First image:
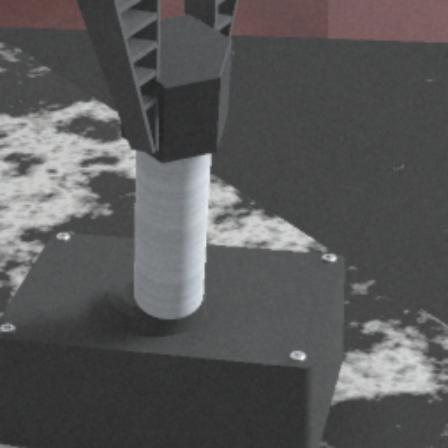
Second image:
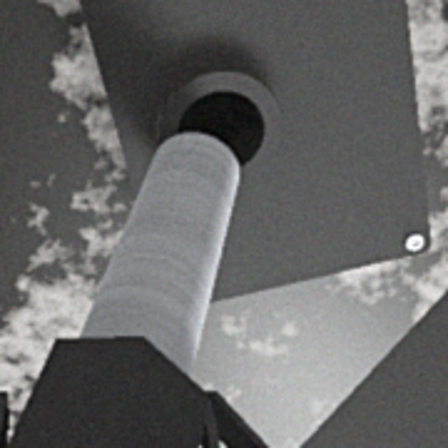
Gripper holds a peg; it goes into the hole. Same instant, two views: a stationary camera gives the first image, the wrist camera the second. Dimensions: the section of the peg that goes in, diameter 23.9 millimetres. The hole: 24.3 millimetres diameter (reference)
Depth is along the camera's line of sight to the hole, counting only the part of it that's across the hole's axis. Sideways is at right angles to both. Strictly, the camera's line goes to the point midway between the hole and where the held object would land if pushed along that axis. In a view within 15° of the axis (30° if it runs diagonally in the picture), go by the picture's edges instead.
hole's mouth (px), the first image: (155, 292)
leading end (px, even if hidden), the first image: (168, 297)
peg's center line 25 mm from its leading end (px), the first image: (170, 247)
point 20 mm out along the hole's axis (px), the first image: (154, 242)
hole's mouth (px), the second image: (221, 132)
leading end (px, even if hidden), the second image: (196, 166)
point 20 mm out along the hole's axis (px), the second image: (233, 159)
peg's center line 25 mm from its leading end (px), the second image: (179, 220)
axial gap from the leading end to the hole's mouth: 4 mm
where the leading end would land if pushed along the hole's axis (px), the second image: (195, 161)
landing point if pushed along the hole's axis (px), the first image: (168, 306)

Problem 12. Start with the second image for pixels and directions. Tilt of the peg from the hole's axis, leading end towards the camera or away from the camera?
towards

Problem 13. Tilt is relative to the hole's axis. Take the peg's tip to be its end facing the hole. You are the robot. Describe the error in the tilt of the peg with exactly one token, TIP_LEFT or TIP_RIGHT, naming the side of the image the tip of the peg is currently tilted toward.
TIP_RIGHT

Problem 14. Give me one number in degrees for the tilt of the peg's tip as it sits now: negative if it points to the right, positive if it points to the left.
-19.6°

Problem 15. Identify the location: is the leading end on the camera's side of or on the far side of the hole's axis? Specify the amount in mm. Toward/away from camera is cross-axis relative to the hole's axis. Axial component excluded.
5 mm to the far side

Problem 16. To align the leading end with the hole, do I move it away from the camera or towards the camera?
towards

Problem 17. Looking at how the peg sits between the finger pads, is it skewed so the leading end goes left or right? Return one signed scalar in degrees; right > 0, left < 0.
16.4

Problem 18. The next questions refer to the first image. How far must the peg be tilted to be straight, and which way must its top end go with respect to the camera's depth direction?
20.0 degrees, top end away from the camera
